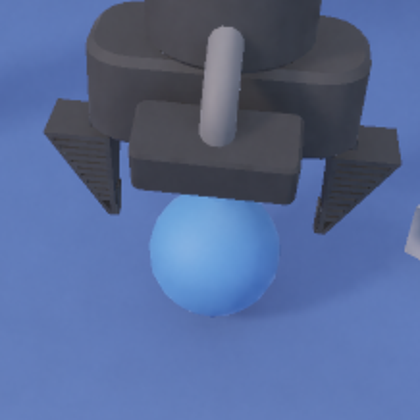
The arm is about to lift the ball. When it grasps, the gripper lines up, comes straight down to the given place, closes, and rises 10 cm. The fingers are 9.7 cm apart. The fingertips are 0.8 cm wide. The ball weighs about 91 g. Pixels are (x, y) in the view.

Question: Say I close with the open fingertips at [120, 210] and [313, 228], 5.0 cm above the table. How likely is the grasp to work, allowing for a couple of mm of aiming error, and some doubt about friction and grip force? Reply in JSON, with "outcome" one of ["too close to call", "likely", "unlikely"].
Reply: {"outcome": "too close to call"}
